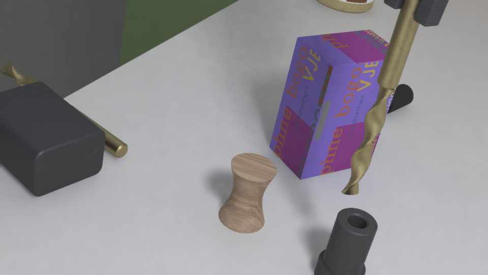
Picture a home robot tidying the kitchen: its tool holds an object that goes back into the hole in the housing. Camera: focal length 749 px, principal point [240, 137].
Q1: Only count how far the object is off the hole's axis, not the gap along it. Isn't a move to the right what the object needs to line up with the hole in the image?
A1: Yes
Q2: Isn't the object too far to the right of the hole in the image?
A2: No
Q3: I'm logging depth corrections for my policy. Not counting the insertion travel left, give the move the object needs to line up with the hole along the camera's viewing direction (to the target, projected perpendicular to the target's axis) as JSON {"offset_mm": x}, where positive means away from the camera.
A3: {"offset_mm": -7.8}
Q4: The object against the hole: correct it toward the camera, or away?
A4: toward the camera
